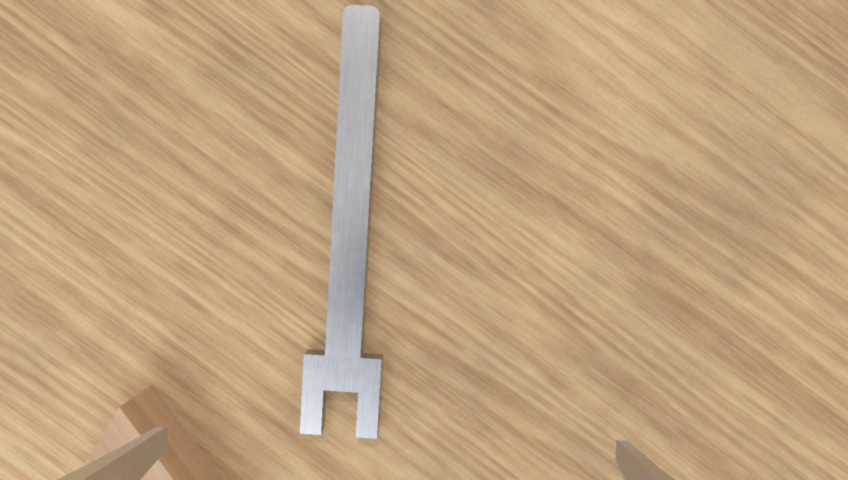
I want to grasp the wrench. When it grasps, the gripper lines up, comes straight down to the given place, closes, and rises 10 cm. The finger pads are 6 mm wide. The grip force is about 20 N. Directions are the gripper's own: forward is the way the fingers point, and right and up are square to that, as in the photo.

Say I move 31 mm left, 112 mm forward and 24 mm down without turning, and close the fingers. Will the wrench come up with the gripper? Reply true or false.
true
